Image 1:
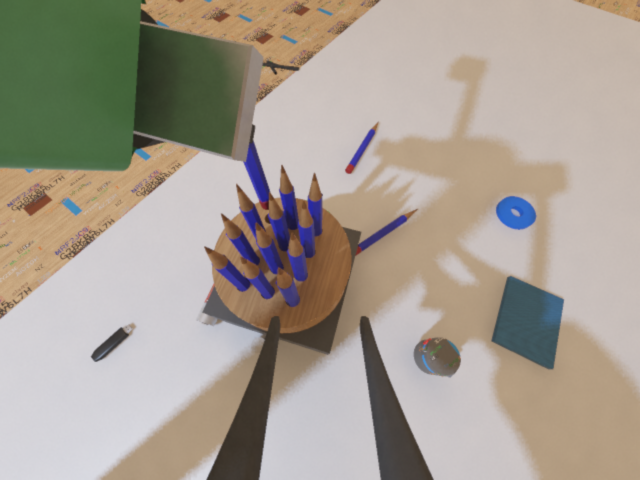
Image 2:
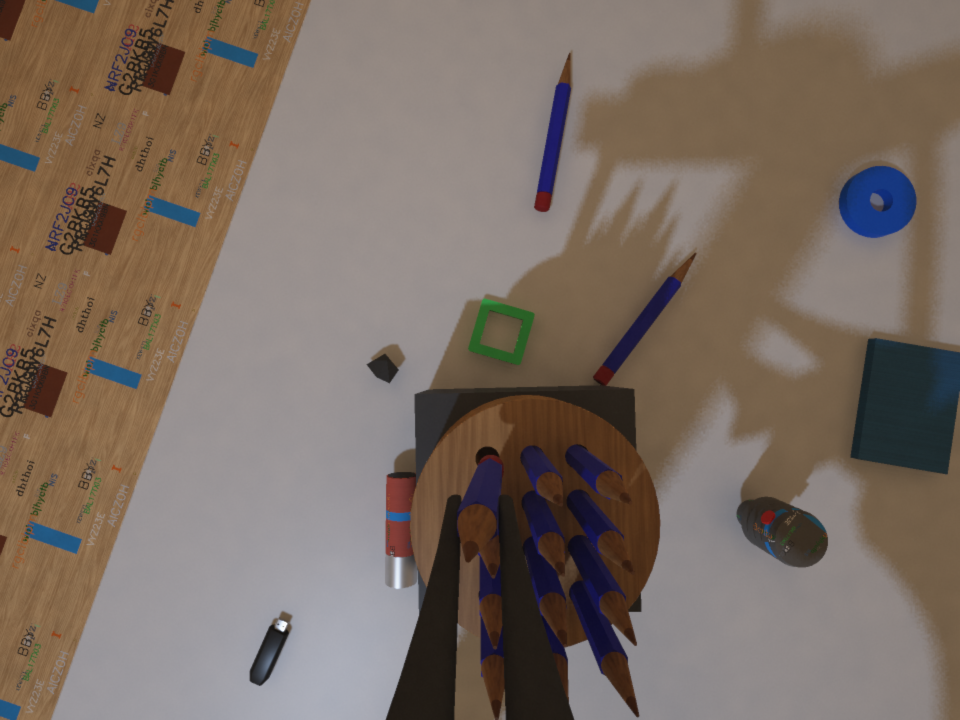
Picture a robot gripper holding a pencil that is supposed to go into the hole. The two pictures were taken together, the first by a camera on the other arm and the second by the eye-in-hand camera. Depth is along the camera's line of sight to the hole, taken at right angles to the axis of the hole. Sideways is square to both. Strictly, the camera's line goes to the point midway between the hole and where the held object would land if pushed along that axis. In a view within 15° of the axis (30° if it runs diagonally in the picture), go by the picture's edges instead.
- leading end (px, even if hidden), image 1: (267,205)
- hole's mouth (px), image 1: (271,218)
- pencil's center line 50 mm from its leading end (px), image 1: (251,159)
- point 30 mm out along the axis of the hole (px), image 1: (264,199)
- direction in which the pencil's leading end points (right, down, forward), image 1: [0.04, 0.46, 0.89]
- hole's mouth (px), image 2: (487,458)
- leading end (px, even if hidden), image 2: (491,467)
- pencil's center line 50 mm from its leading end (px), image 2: (484,492)
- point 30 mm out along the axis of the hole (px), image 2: (488,472)
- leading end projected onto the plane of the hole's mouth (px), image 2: (489,457)
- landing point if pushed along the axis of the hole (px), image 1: (272,218)
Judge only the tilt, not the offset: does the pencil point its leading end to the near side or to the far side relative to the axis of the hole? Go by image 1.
near side
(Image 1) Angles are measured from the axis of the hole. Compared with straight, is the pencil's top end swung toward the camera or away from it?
The top end is swung away from the camera.
